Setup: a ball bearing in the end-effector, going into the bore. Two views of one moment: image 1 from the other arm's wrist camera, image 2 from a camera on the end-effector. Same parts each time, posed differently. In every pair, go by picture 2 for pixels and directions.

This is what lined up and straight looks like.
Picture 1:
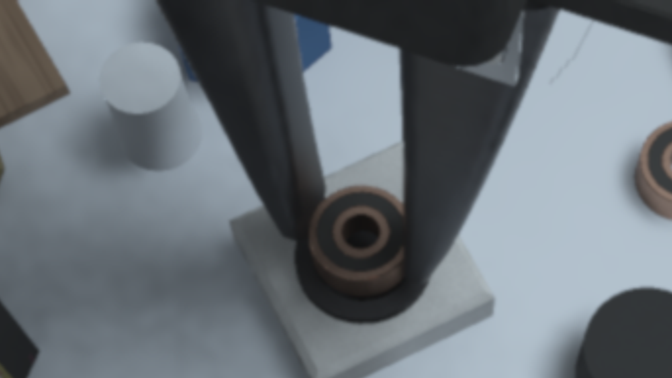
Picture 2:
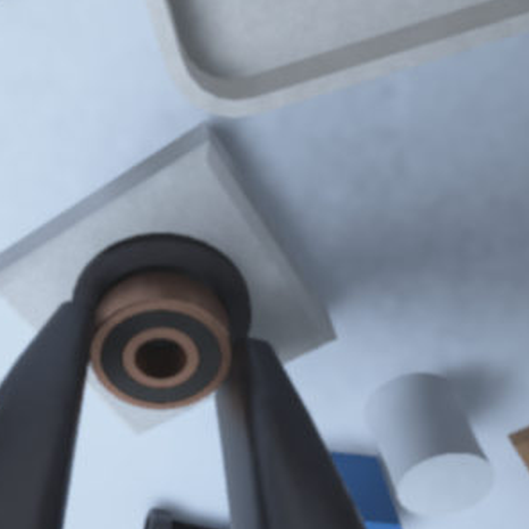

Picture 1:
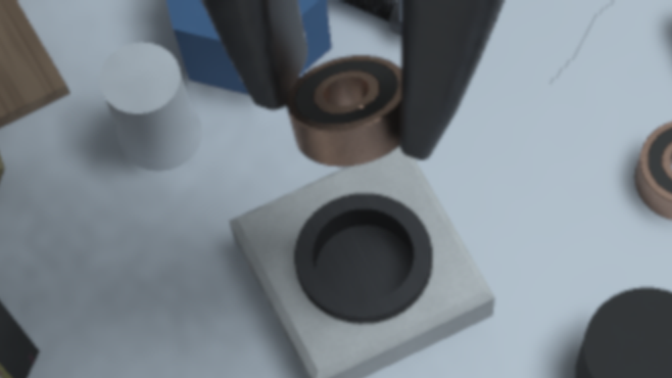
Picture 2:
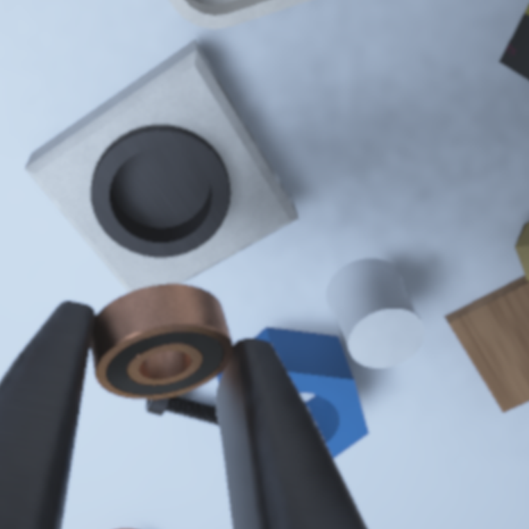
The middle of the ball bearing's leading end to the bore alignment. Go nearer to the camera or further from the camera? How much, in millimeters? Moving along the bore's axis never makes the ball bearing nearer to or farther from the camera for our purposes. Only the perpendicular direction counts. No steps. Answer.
1.9 mm nearer
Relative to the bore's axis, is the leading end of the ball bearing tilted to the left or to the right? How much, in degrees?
11° left
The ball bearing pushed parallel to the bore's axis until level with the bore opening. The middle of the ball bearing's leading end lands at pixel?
(158, 205)

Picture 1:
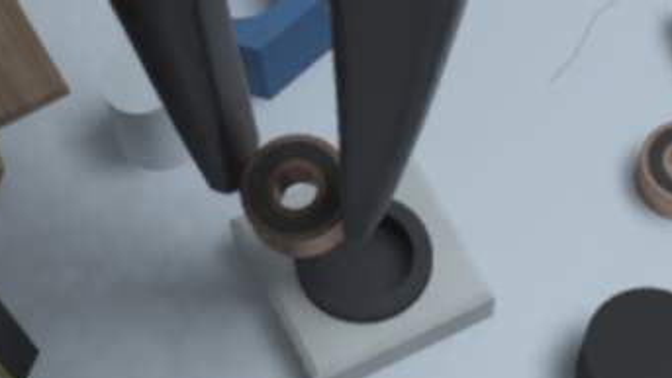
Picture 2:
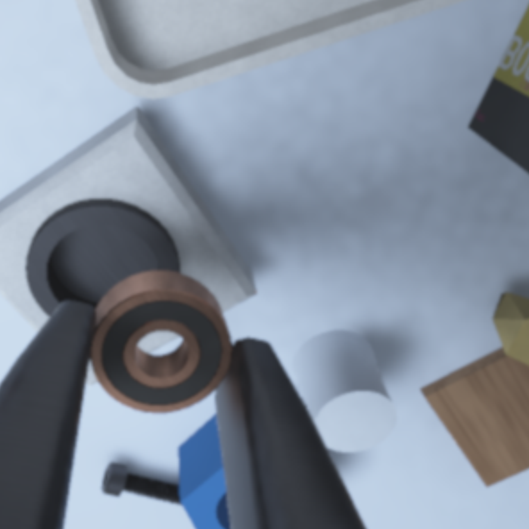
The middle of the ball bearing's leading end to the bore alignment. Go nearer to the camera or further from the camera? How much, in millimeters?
3.8 mm further
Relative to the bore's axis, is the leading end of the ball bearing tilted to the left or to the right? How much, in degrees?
3° left
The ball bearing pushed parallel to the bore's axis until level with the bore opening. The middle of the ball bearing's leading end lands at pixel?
(157, 263)
